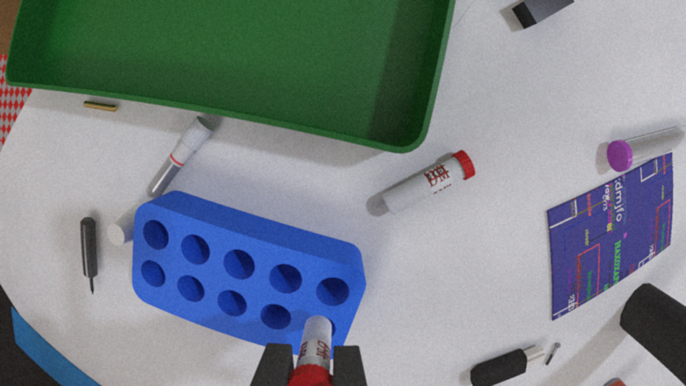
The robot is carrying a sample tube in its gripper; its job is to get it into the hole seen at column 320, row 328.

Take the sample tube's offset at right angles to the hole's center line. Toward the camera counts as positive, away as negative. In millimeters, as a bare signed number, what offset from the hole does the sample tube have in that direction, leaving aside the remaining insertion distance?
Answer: 10
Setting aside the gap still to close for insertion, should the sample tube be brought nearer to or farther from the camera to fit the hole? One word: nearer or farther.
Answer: farther
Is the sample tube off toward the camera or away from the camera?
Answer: toward the camera
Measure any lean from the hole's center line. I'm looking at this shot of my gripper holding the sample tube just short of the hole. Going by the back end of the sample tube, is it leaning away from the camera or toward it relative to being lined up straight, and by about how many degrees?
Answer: Toward the camera, 9°
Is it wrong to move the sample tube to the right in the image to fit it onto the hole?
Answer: No
